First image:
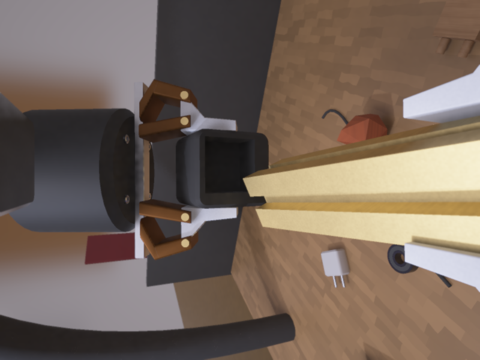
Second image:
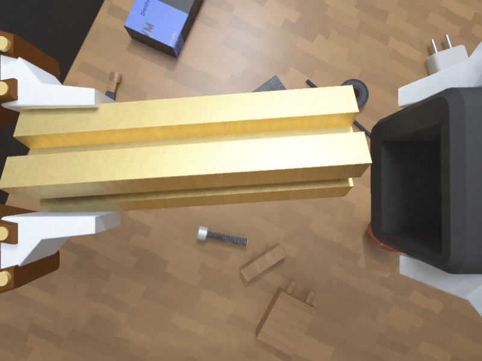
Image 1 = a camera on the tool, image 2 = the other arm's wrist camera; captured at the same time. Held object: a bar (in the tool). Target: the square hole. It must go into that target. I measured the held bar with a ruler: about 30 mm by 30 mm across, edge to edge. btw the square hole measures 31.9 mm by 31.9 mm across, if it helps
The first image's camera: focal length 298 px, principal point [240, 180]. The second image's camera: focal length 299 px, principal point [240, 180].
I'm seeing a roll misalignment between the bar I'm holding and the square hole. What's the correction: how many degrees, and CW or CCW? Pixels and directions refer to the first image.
23° CW
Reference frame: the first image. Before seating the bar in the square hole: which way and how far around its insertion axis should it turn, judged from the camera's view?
clockwise 23°
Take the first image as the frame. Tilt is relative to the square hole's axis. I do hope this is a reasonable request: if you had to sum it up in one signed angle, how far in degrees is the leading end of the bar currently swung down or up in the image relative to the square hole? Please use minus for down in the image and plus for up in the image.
-4°
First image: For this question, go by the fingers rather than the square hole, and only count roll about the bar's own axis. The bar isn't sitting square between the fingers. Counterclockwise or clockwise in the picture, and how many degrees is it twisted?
Counterclockwise, 23°
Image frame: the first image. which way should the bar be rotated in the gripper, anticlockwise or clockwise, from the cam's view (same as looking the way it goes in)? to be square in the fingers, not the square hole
clockwise
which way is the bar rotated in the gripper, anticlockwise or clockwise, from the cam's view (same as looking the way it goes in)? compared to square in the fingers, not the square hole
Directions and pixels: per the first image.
anticlockwise
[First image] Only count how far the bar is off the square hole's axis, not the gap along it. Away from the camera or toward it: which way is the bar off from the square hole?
away
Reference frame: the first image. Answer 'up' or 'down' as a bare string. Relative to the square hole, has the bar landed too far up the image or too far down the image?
down
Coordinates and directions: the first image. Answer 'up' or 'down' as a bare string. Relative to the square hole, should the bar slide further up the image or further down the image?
up
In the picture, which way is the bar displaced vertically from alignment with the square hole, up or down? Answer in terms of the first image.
Down
